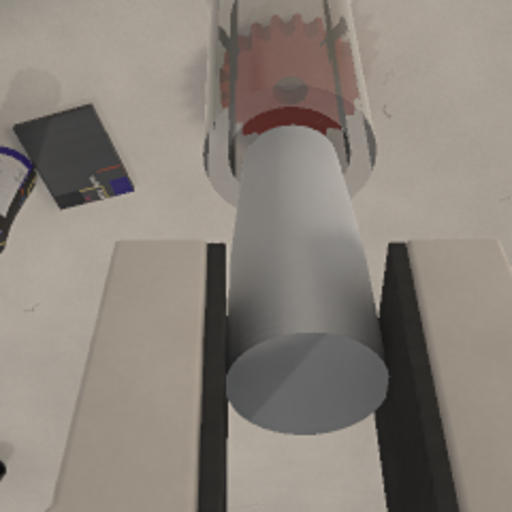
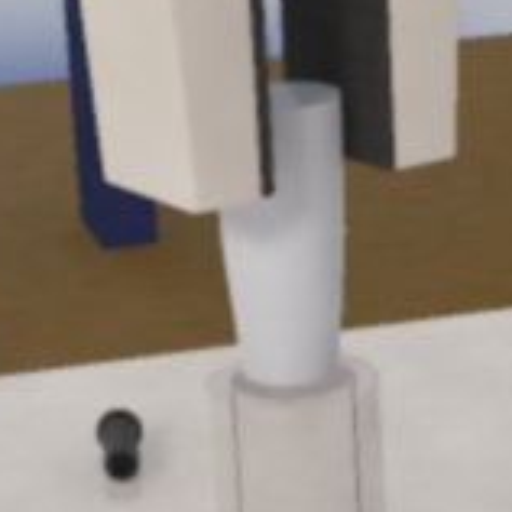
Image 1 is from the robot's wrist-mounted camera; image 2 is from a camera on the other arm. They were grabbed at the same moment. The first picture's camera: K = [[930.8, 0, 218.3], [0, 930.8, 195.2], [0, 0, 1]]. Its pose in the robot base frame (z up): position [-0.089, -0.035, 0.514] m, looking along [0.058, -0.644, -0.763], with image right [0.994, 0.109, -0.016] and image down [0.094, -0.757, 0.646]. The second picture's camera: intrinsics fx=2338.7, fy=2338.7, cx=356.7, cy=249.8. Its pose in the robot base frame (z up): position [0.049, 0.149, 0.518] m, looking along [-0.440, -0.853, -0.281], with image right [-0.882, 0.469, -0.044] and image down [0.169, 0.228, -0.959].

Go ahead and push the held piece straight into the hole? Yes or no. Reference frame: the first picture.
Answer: Yes. It's lined up and straight, so slide it straight in.
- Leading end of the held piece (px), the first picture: (290,163)
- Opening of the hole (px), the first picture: (289,157)
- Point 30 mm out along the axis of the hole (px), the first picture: (301,330)
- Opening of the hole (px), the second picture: (292,378)
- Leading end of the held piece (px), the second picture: (291,369)
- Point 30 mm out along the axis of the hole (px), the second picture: (280,152)
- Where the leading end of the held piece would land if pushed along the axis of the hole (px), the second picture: (292,378)
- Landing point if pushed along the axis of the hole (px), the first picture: (289,157)
